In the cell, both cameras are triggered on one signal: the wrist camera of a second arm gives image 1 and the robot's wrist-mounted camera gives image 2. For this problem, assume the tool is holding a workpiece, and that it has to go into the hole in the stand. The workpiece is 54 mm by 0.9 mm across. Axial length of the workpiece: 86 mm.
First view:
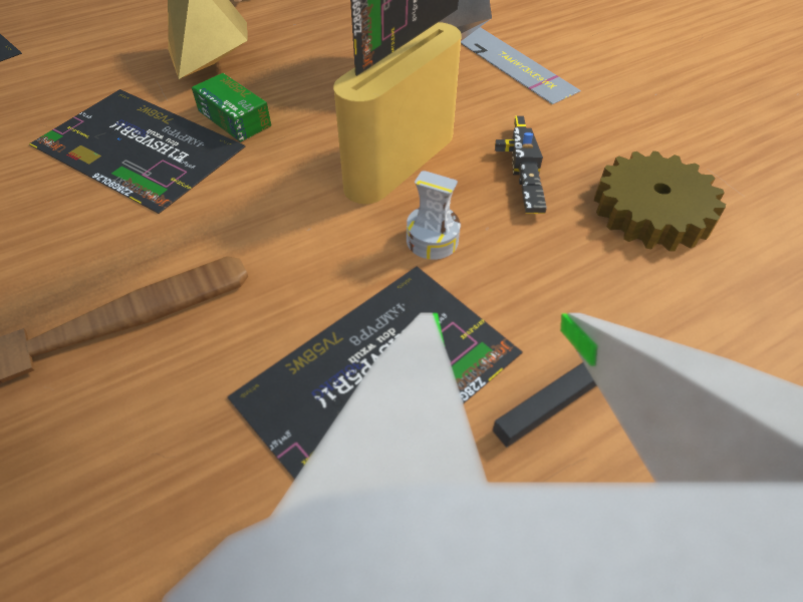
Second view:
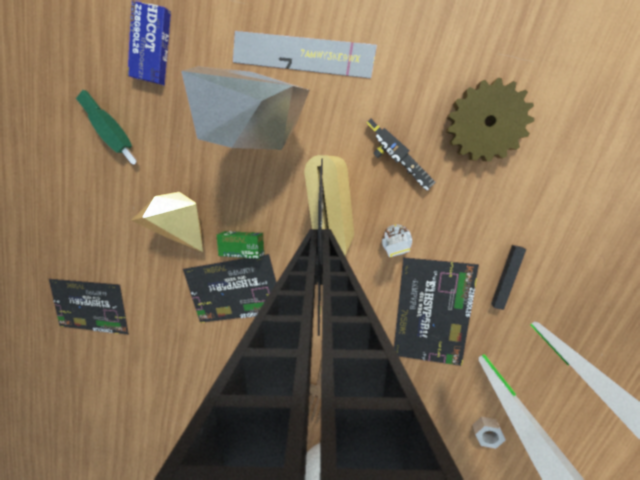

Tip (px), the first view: (408, 41)
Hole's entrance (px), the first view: (400, 58)
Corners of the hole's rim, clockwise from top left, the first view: (350, 88), (438, 29), (444, 31), (356, 90)
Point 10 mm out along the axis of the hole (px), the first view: (400, 33)
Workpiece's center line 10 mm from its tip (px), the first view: (408, 20)
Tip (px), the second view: (321, 203)
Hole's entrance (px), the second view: (324, 211)
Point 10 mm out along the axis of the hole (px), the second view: (321, 214)
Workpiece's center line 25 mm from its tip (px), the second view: (321, 217)
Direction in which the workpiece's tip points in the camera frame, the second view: [0.02, -0.39, 0.92]
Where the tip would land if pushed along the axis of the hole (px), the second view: (323, 203)
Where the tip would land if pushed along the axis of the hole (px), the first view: (407, 51)
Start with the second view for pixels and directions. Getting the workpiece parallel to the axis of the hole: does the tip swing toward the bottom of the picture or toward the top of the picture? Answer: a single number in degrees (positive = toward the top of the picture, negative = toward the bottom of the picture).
-9
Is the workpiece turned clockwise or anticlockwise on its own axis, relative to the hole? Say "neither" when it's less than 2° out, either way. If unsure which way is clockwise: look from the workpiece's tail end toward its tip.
Clockwise
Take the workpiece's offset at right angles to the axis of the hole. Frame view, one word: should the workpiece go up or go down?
down
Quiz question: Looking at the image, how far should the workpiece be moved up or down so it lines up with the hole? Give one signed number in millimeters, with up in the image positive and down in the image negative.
-5 mm
